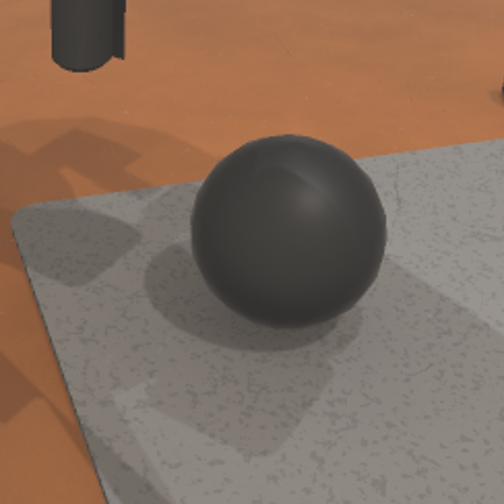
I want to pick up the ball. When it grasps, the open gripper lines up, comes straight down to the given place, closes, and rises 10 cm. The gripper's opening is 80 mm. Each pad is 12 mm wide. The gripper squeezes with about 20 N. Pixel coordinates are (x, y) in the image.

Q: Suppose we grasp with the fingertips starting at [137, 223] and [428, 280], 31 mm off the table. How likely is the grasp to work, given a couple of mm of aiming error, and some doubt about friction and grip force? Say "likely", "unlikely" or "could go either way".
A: could go either way
